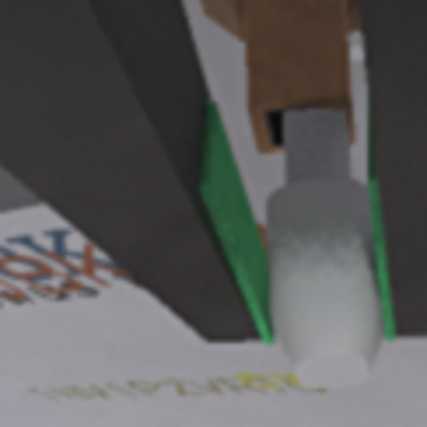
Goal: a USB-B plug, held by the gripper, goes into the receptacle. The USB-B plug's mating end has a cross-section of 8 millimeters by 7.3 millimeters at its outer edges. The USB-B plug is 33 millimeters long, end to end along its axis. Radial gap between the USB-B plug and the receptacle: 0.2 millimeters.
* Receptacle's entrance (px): (303, 125)
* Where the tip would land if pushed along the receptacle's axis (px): (316, 114)
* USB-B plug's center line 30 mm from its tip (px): (331, 348)
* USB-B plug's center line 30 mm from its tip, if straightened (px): (331, 359)
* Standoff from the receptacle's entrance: 1.6 mm
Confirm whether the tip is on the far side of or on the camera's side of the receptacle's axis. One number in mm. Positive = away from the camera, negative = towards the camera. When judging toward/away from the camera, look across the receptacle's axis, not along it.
-2.5
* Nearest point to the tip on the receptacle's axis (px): (303, 137)
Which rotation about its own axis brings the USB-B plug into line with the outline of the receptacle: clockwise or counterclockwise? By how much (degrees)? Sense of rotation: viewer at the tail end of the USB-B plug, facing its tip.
Clockwise, 1 degree
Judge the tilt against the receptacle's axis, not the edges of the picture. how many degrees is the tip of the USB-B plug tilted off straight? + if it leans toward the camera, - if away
-6°
